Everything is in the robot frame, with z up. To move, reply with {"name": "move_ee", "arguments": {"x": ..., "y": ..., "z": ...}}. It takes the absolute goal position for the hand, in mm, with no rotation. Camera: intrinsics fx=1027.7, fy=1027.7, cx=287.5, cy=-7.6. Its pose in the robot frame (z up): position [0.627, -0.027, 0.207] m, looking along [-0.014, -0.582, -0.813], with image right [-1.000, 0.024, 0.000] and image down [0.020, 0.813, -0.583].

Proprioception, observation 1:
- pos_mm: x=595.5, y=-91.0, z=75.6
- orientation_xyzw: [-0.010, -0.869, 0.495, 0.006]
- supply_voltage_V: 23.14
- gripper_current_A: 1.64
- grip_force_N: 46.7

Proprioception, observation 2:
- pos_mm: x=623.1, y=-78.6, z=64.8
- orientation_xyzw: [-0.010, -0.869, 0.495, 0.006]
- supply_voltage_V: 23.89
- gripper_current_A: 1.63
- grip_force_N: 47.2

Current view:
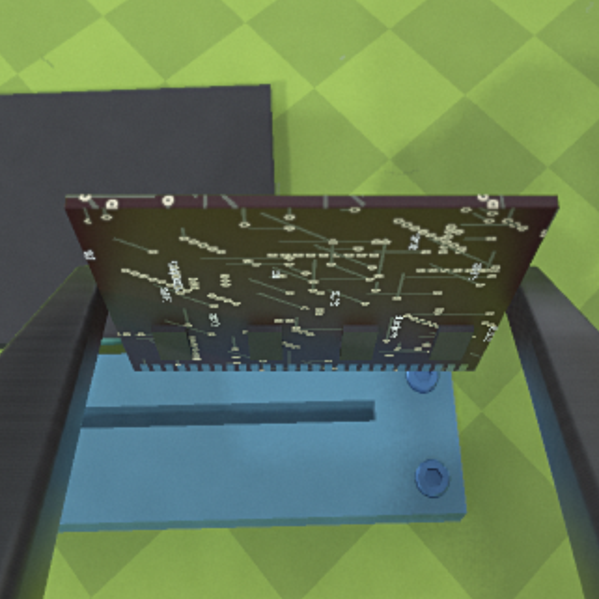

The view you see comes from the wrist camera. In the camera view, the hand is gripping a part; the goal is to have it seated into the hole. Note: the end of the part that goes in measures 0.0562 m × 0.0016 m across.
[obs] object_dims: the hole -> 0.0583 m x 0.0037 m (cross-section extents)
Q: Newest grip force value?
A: 47.2 N

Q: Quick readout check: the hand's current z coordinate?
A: 64.8 mm

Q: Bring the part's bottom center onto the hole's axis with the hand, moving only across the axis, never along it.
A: {"name": "move_ee", "arguments": {"x": 639.0, "y": -77.0, "z": 64.8}}

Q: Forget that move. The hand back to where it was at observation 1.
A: {"name": "move_ee", "arguments": {"x": 595.5, "y": -91.0, "z": 75.6}}
